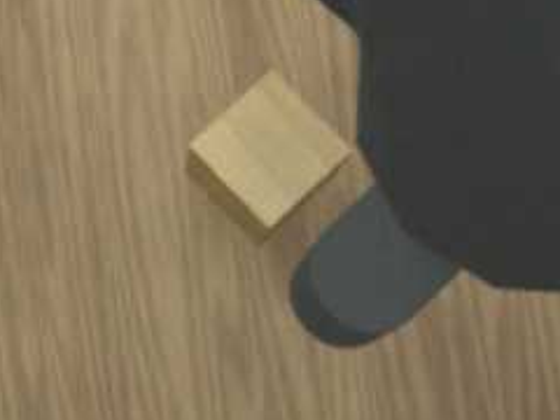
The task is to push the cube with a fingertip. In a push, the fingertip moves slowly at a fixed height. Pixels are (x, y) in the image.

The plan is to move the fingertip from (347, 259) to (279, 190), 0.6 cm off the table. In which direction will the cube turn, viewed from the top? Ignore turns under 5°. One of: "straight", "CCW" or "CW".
straight
